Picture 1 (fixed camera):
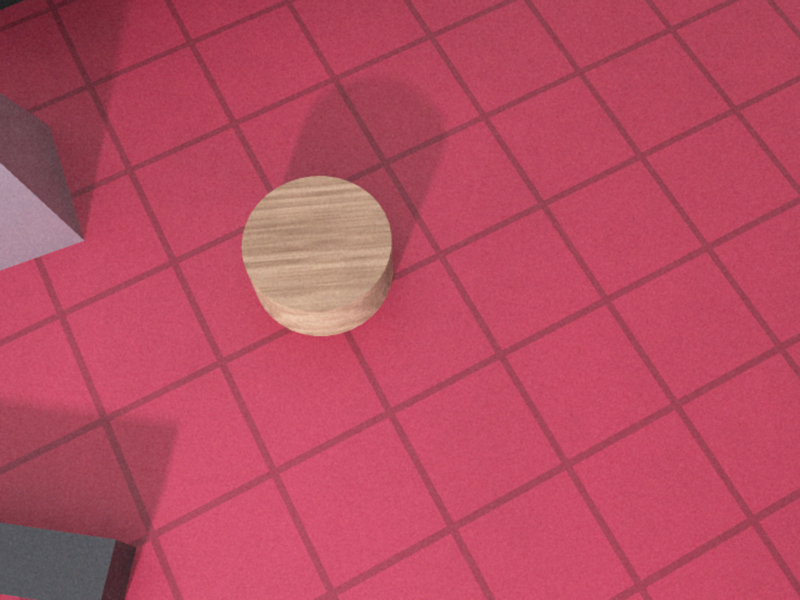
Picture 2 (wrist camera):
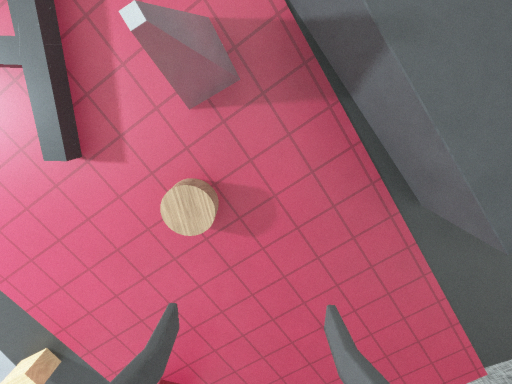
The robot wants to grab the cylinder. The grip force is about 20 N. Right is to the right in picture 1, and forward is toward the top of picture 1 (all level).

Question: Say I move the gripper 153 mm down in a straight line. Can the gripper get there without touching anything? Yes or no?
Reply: No
